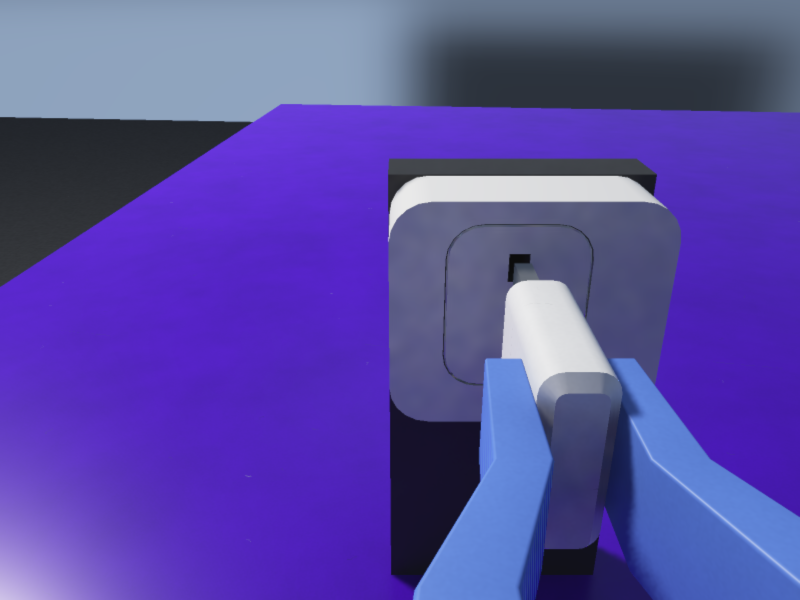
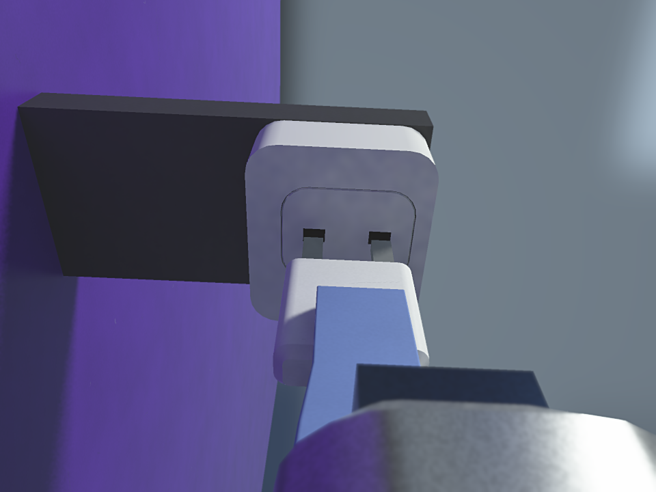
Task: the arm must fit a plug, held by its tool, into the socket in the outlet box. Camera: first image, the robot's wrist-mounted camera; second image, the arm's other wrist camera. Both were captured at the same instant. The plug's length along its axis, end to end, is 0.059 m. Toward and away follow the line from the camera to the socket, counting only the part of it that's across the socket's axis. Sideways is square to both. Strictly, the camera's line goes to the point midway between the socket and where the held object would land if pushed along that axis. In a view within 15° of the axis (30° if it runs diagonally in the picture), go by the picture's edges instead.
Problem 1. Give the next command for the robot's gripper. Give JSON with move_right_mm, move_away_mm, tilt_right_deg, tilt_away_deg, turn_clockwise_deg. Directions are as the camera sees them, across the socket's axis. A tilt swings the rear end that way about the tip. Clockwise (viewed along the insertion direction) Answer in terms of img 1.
{"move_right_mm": 0.0, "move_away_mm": 0.0, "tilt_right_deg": 0, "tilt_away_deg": 0, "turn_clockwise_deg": 0}
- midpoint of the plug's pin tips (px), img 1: (518, 316)
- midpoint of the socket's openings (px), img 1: (515, 309)
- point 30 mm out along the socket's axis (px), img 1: (537, 372)
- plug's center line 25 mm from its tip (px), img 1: (536, 370)
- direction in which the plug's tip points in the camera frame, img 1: [0.00, -0.42, 0.91]
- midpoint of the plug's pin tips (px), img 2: (346, 243)
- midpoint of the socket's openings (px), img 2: (346, 236)
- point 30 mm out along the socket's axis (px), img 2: (348, 290)
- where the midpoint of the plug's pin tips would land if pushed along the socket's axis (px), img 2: (346, 236)
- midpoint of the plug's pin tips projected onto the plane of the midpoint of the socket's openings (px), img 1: (515, 309)
